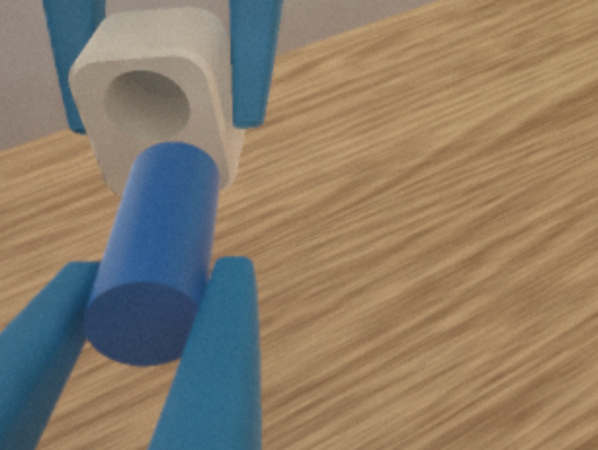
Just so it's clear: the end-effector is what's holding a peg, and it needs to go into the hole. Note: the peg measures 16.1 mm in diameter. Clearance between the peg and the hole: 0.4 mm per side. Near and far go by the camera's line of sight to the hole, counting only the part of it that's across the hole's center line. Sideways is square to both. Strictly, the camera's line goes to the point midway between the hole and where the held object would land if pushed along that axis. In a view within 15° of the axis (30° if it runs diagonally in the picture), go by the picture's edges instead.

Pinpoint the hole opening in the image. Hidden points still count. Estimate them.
(147,106)
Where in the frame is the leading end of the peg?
(175,178)
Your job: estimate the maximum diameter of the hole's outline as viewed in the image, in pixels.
88
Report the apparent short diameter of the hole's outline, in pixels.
69
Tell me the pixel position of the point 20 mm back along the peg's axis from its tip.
(161,245)
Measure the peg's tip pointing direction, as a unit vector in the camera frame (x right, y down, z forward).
[-0.17, -0.49, 0.85]
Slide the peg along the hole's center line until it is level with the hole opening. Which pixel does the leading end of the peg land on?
(192,125)
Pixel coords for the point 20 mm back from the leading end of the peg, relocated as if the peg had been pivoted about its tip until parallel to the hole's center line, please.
(152,252)
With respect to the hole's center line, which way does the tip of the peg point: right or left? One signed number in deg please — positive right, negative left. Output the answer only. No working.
-3
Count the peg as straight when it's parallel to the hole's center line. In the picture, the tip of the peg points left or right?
left
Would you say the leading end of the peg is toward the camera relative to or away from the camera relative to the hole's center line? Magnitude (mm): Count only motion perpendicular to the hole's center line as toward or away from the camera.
0.8 mm away
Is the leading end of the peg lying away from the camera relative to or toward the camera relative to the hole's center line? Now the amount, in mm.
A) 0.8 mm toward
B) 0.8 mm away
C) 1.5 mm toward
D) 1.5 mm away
B
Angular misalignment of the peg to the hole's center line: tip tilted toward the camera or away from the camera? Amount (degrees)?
6° away
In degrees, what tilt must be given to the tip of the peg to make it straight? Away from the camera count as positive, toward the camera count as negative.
-6°
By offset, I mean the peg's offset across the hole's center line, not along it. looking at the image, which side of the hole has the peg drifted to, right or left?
right
